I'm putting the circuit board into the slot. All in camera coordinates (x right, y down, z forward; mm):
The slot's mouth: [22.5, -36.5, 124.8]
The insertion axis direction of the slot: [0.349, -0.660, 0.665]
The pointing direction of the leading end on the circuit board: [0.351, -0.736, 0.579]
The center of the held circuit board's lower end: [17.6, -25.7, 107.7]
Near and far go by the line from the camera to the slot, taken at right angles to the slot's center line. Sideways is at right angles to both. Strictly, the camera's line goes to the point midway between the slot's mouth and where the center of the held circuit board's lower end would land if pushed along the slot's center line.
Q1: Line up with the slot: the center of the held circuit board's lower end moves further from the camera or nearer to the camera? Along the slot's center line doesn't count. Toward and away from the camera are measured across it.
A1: further
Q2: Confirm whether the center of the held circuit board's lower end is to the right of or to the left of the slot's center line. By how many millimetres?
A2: 1.0 mm right
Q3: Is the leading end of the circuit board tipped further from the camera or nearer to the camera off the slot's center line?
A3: nearer
